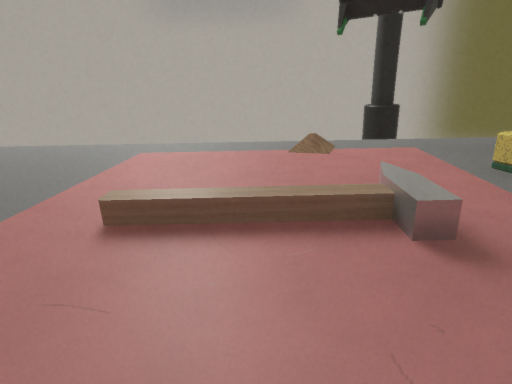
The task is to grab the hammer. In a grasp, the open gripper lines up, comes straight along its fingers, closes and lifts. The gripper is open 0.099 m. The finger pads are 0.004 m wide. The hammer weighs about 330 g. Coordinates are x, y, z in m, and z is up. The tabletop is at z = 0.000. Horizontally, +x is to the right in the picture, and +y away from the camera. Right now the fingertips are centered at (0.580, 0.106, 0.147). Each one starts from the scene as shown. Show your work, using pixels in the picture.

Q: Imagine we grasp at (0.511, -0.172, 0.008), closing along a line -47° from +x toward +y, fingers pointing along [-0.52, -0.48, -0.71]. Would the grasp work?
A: Open fingertips: (342, 185) and (502, 221)
Their height above the table: 0.008 m
Way in: clear.
The fingers overlap it by 0.023 m from their tips.
Width at the pads: 0.038 m
Once gripped, the pads press on it about 10° from head-on.
Weight: about 330 g
Center of mass: (387, 198)
The pads can hold that.
Answer: Yes

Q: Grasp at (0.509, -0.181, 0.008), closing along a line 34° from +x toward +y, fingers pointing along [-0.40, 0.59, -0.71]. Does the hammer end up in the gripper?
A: Open fingertips: (359, 227) and (453, 190)
Their height above the table: 0.008 m
Way in: clear.
The fingers overlap it by 0.024 m from their tips.
Width at the pads: 0.039 m
Once gripped, the pads press on it head-on.
Weight: about 330 g
Center of mass: (387, 198)
The pads can hold that.
Answer: Yes.

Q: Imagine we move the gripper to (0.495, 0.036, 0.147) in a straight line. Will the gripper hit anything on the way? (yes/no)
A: Path of the gripper's tip: (378, 28) to (324, 21)
Height above the table: 0.147 m to 0.147 m
Nothing is in the way.
Answer: no

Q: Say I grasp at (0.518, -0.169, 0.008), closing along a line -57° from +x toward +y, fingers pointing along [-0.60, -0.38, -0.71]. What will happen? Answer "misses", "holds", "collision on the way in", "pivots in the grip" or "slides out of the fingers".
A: Open fingertips: (357, 181) and (506, 222)
Their height above the table: 0.008 m
Way in: clear.
The fingers overlap it by 0.022 m from their tips.
Width at the pads: 0.036 m
Once gripped, the pads press on it about 15° from head-on.
Weight: about 330 g
Center of mass: (387, 198)
The pads can hold that.
Answer: holds

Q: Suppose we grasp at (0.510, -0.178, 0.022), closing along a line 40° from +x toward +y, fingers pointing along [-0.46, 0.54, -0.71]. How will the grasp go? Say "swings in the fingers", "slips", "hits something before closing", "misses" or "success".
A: Open fingertips: (370, 202) and (446, 167)
Their height above the table: 0.022 m
Way in: clear.
The fingers overlap it by 0.003 m from their tips.
They meet a corner or a slope.
That's too steep for friction to hold.
Answer: slips

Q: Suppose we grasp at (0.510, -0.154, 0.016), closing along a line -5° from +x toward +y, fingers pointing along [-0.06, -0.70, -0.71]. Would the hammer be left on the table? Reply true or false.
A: Open fingertips: (324, 181) and (473, 179)
Their height above the table: 0.016 m
Way in: clear.
The fingers overlap it by 0.012 m from their tips.
Width at the pads: 0.018 m
Once gripped, the pads press on it about 15° from head-on.
Weight: about 330 g
Center of mass: (387, 198)
The pads can hold that.
Answer: false
